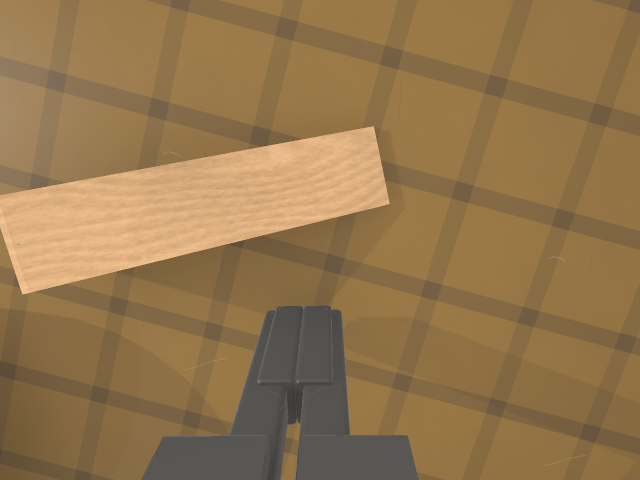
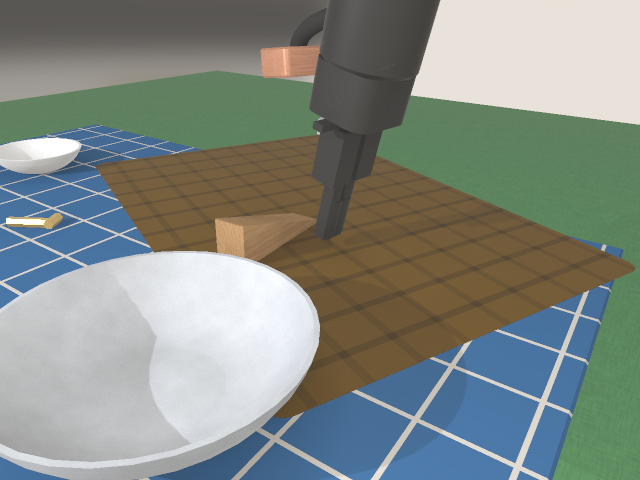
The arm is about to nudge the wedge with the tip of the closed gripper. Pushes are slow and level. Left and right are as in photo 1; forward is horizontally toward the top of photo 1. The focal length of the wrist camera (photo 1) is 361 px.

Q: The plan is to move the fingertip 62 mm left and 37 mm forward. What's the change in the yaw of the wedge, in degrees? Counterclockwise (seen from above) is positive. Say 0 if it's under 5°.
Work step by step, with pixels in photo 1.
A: The push goes from (304, 323) to (129, 222).
In photo 1, it goes mostly left.
The center of mass is at (178, 211).
The push's line passes below the center of mass.
Pushing left, below the center of mass, turns it clockwise.
Answer: -15

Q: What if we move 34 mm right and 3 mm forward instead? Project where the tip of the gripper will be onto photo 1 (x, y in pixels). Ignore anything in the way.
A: (398, 315)

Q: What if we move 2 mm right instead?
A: (309, 322)
